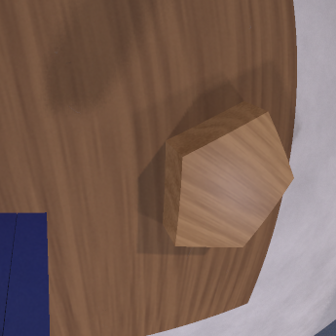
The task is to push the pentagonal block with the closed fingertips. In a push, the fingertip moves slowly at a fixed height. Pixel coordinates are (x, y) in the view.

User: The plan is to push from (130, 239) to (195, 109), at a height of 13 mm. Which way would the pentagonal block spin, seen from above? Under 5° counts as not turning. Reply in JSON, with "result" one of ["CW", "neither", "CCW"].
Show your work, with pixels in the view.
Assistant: In the view, it goes mostly up.
The center of mass is at (228, 183). Projected to the push's height, it's at (231, 186).
The push's line passes left of the center of mass.
Pushing up, left of the center of mass, turns it clockwise.
Answer: {"result": "CW"}
